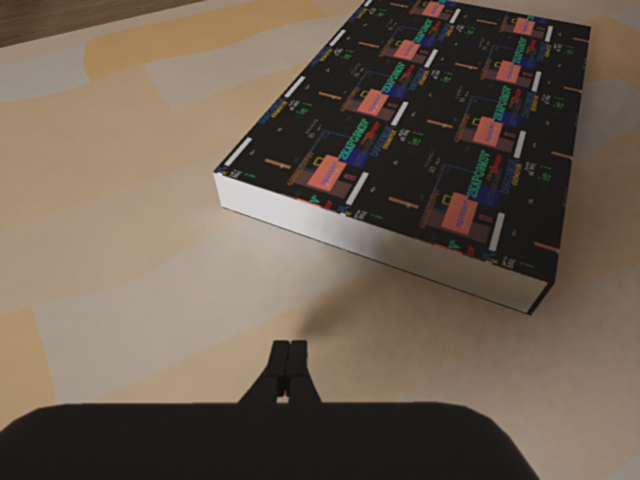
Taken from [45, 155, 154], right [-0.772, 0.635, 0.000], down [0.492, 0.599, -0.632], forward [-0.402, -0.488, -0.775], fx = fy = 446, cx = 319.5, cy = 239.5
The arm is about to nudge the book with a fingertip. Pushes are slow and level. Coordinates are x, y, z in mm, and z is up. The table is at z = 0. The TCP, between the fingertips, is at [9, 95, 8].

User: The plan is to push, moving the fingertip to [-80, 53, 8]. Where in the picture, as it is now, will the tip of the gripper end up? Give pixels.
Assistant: [386, 175]

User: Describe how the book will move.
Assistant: It slides along with almost no turn.
